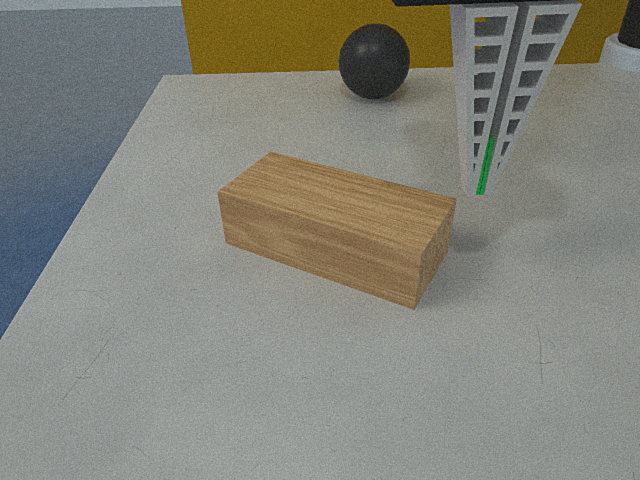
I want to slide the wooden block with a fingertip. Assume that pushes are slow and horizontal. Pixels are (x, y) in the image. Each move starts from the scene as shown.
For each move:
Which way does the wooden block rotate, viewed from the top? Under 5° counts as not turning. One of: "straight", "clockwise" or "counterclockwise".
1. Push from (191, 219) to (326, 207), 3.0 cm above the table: clockwise
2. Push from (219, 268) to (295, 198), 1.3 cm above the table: clockwise
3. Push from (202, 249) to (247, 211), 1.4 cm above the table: clockwise
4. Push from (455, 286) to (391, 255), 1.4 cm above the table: straight
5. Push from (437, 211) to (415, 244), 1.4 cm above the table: clockwise
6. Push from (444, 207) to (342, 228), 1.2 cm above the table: clockwise
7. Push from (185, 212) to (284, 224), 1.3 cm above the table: straight
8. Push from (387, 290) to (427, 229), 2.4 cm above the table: counterclockwise
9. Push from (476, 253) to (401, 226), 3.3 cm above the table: straight
